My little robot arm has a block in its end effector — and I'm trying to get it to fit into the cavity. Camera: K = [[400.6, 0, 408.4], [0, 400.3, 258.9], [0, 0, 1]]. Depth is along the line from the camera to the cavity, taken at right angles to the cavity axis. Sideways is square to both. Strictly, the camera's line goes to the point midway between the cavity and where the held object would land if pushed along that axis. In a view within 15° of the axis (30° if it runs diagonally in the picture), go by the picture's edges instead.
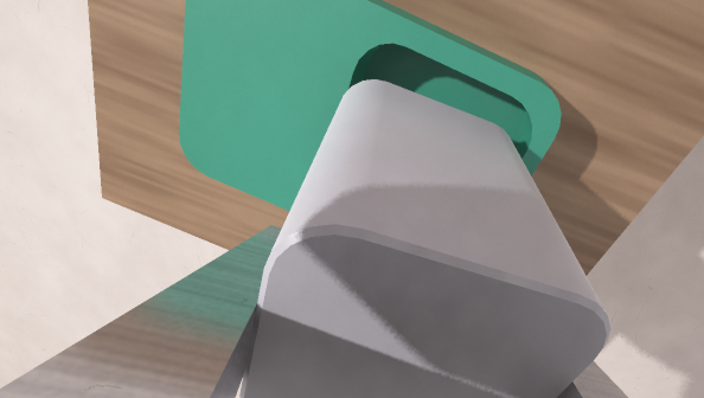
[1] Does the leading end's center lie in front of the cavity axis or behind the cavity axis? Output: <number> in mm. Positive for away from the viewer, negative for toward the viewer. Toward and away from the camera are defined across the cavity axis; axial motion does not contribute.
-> 6.7
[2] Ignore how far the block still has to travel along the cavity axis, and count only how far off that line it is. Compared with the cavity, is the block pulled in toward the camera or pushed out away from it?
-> Pushed out
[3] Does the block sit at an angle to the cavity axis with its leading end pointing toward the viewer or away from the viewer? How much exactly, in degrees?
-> Toward, 1 degree
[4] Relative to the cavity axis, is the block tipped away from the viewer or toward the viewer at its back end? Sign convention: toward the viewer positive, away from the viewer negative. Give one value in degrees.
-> -1
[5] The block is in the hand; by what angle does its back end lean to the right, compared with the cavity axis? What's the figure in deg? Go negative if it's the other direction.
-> 10
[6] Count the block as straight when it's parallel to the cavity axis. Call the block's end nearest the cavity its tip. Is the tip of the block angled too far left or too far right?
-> Too far left
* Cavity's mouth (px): (420, 160)
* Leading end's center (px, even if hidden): (408, 183)
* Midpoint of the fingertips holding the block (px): (408, 275)
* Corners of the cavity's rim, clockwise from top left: (365, 28), (548, 113), (462, 261), (317, 198)
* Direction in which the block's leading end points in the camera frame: [0.00, -0.61, 0.80]
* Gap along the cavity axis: 5.1 mm
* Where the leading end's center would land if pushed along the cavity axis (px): (411, 177)
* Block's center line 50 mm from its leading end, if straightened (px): (371, 270)
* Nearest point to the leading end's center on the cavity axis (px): (418, 166)
